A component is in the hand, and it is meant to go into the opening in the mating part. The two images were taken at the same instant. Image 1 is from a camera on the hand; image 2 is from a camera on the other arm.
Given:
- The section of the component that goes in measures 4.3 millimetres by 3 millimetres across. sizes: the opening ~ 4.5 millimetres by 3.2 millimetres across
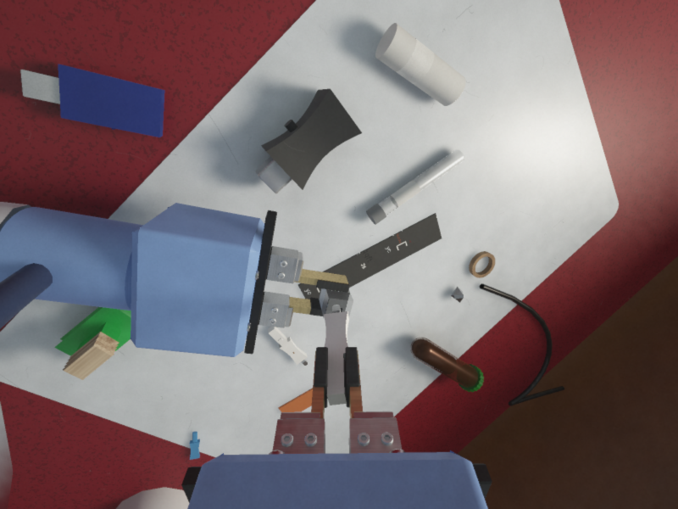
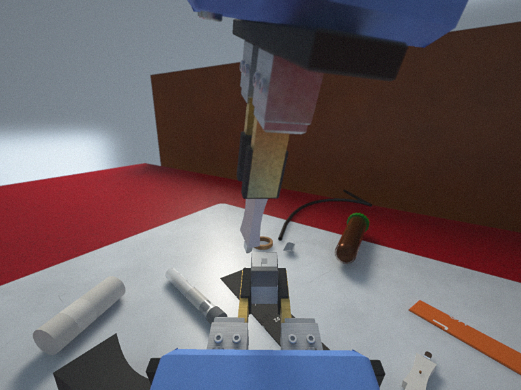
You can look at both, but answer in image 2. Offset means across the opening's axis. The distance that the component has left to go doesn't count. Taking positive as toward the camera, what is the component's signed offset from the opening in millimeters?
+5 mm
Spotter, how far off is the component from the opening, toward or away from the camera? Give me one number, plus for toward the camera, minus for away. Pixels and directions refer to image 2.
+5 mm
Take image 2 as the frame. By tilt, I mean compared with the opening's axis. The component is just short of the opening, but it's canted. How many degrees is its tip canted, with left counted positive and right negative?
+8°
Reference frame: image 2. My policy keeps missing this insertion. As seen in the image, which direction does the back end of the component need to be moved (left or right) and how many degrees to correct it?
Left, 8 degrees
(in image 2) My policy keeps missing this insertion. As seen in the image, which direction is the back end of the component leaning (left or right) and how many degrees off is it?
Right, 8 degrees
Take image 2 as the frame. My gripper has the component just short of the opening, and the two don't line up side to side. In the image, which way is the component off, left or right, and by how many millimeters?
Left, 9 mm
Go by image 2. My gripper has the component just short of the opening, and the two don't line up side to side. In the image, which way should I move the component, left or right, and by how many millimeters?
Right, 9 mm
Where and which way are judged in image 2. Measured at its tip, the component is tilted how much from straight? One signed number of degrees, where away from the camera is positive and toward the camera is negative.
+8°
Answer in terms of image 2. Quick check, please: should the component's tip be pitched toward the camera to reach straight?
Yes
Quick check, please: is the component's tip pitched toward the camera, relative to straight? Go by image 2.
No
